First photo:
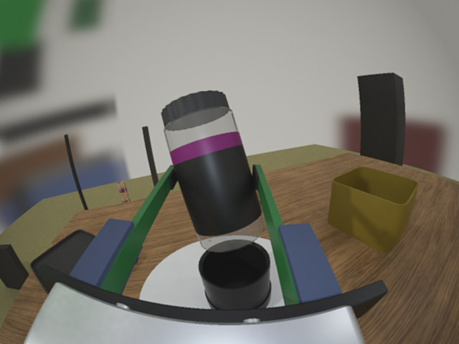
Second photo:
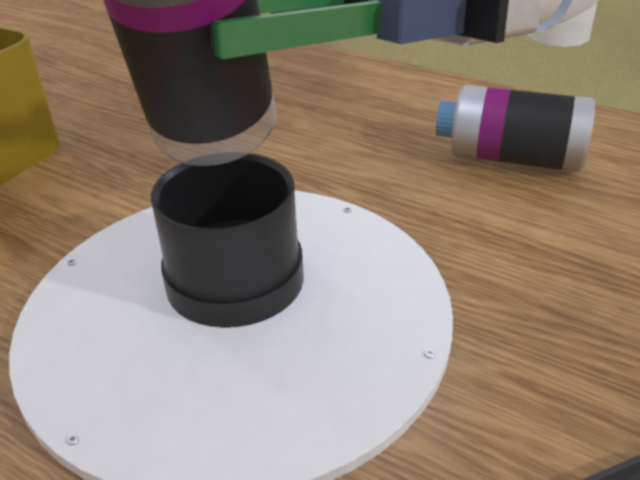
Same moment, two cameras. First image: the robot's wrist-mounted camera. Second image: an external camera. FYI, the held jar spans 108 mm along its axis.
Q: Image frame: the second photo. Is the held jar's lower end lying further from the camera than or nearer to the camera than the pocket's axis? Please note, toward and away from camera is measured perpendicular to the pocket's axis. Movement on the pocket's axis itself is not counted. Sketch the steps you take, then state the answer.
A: The second photo: bottom at (214, 123), pocket at (223, 187)
The first photo: bottom at (233, 235), pocket at (233, 261)
Let g be the gap along the axis, d the offset away from the second photo's camera, and s the offset to the right in the second photo
s ≈ 0.1 mm
In the second photo it looks 28.5 mm out along the axis: 0.85 g + 0.53 d = 28.5
In the first photo it looks 2.5 mm across the axis (right is positive): 0.84 d - 0.55 s = 2.5
Solving: g = 31.6 mm, d = 3.0 mm
Answer: further
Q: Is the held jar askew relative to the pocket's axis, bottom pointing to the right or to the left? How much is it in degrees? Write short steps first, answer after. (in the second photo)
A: Bottom at (214, 123)
50 mm back along its center line: (189, 26)
If it were straight, that would be at (199, 10)
The difference has a component of 11.9 px to the left
At about 2.59 px/mm, that's 11.9 / 2.59 = 4.6 mm
Its rear end leans asin(4.6 / 50) = 5° that way, so its bottom points to the right
Answer: 5° right
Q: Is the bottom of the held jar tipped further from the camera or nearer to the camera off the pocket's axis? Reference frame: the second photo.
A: further
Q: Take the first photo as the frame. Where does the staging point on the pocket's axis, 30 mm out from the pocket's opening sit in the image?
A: (230, 236)
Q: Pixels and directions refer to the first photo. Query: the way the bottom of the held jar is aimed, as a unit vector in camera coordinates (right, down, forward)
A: [0.29, 0.95, 0.08]
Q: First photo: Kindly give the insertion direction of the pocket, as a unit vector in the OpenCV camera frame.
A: [0.12, 0.95, 0.29]
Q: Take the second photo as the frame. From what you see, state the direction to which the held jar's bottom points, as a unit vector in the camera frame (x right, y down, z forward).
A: [0.07, 0.61, 0.79]
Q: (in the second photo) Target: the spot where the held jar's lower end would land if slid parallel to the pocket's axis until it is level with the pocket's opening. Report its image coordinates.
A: (222, 184)
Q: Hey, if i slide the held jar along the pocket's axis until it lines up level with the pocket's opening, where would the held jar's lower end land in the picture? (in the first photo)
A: (236, 261)
